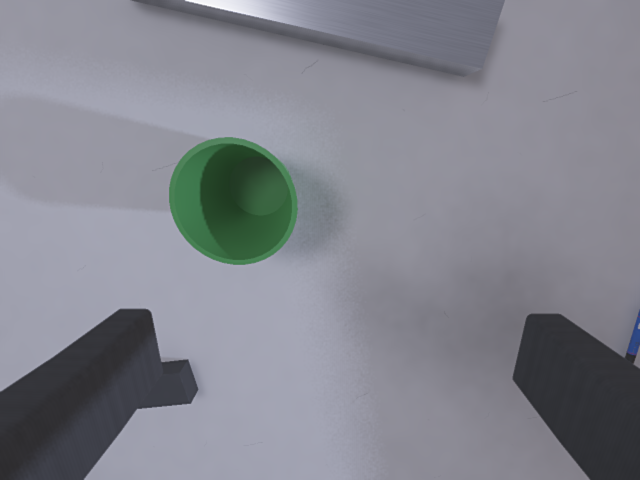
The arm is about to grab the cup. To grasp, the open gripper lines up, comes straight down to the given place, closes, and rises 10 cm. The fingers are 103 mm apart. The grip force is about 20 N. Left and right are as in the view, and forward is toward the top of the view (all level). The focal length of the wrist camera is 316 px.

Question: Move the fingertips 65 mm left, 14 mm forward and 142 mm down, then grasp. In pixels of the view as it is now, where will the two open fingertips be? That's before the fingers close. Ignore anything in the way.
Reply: [168, 199] and [312, 200]

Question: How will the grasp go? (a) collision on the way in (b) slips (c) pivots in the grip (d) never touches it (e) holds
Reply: e

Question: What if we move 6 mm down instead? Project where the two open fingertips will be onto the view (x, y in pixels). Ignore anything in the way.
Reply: [167, 331] and [507, 336]

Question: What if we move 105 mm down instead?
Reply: [247, 234] and [419, 235]

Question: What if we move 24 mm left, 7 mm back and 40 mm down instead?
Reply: [153, 295] and [400, 297]
